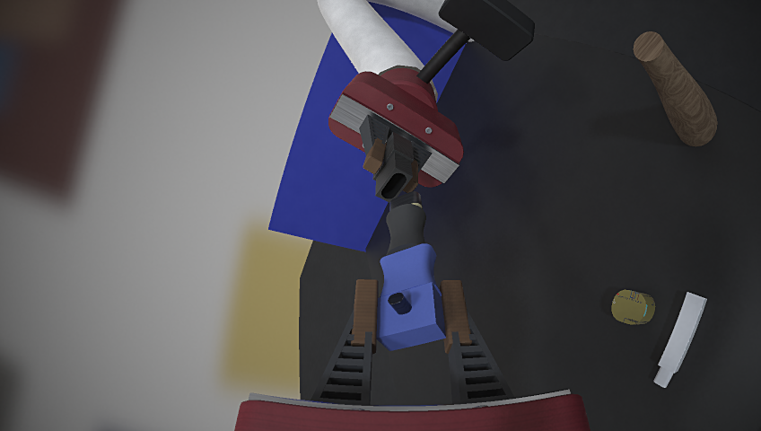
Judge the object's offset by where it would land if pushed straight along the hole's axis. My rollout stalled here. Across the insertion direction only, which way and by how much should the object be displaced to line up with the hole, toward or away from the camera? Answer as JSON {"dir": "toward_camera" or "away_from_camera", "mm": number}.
{"dir": "toward_camera", "mm": 5}
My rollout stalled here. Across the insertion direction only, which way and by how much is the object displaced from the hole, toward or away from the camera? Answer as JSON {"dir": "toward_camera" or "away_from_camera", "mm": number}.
{"dir": "away_from_camera", "mm": 5}
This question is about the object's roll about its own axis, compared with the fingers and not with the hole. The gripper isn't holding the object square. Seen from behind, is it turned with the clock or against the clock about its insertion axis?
It's turned against the clock.
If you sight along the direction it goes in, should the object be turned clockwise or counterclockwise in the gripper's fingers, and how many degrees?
Clockwise, 27 degrees
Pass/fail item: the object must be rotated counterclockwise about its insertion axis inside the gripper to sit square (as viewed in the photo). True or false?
False
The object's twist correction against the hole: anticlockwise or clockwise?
The twist correction is anticlockwise.
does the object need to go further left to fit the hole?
yes
